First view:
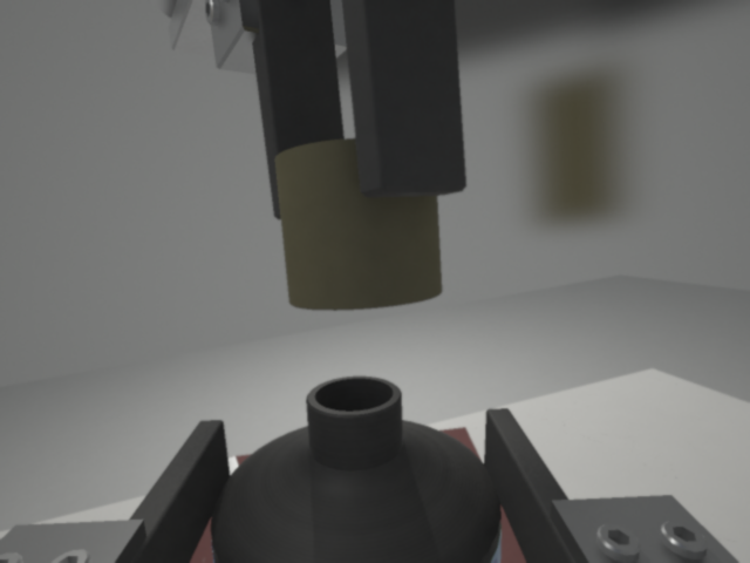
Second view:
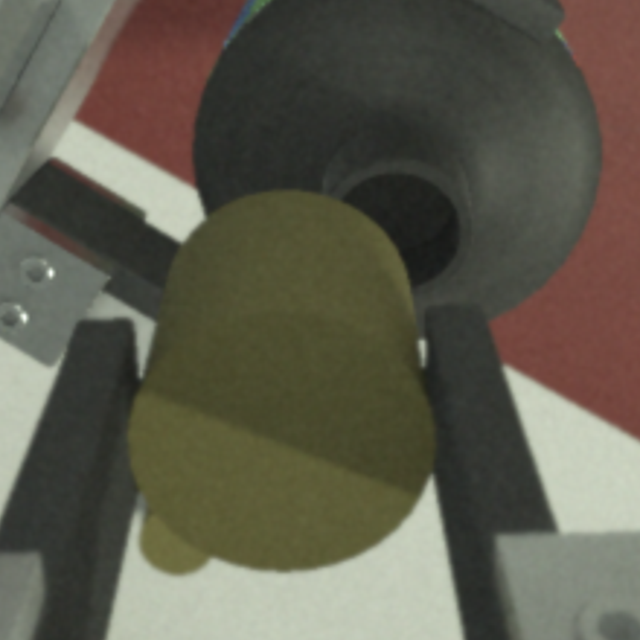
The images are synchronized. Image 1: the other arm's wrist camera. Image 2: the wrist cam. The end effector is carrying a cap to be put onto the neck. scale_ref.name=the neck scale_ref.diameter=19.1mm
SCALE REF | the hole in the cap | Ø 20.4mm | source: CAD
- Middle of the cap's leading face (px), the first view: (366, 296)
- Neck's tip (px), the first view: (354, 393)
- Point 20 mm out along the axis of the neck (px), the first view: (350, 294)
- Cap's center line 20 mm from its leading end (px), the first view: (356, 171)
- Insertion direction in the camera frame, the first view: [0.03, 0.98, 0.18]
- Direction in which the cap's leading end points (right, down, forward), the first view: [0.07, 0.99, 0.13]
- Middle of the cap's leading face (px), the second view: (287, 301)
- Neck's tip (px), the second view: (395, 232)
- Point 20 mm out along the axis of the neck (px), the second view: (398, 323)
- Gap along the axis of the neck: 22 mm
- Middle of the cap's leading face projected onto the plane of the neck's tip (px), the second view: (303, 205)
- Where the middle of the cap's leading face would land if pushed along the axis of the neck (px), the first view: (370, 419)
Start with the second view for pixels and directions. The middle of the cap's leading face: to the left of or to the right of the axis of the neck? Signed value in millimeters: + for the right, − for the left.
-11
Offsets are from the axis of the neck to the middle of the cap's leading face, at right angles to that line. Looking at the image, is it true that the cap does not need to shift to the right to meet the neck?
No
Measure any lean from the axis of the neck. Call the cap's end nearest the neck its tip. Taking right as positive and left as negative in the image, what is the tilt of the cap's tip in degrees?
-4°
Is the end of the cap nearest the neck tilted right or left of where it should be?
left
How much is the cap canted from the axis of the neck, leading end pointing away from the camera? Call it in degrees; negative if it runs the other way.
1
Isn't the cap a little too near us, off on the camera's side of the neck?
Yes
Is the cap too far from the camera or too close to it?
Too close to the camera, by 3 mm.
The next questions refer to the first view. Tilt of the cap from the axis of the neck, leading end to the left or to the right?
Right
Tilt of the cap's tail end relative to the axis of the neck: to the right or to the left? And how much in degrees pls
Left, 2°
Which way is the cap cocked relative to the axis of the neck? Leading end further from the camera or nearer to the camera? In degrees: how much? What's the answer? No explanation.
Nearer, 3°
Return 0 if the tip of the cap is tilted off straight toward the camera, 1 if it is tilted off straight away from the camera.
0
